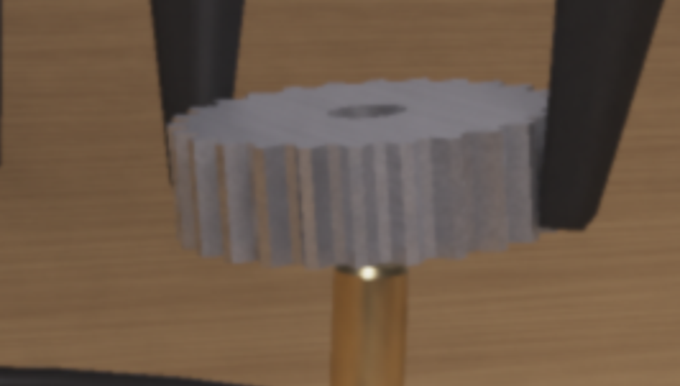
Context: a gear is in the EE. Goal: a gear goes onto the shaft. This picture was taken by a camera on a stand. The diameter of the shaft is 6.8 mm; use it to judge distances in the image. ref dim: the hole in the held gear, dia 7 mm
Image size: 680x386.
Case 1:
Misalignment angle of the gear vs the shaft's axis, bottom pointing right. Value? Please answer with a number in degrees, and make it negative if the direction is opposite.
6
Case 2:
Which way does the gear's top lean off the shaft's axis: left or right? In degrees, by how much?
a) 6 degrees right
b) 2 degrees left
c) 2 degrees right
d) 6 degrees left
d
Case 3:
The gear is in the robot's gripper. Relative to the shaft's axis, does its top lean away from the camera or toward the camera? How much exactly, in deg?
0 degrees
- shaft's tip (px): (371,262)
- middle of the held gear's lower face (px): (373,224)
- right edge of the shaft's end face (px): (402,263)
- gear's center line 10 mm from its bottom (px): (366,112)
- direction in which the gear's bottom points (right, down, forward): [0.06, 0.95, 0.30]
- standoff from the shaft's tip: 3.4 mm
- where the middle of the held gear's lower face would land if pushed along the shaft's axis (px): (371,262)
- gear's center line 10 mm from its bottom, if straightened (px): (377,111)
